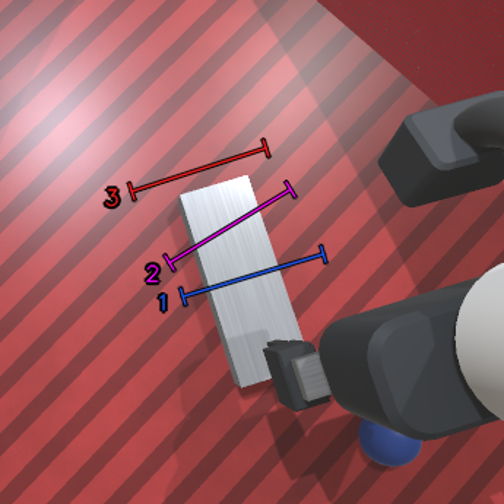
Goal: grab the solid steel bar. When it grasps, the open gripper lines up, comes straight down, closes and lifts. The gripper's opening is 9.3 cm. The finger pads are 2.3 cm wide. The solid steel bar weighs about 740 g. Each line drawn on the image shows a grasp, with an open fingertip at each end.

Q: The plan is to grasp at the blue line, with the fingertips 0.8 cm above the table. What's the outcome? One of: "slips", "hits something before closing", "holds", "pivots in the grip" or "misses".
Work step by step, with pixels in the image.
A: Open fingertips: (183, 296) and (323, 254)
Way in: clear.
The fingers overlap it by 0.9 cm from their tips.
Width at the pads: 4.4 cm
Once gripped, the pads press on it head-on.
Weight: about 740 g
Center of mass: (241, 280), 0.1 cm horizontally from the middle of where it's gripped
The pads can hold that.
Answer: holds
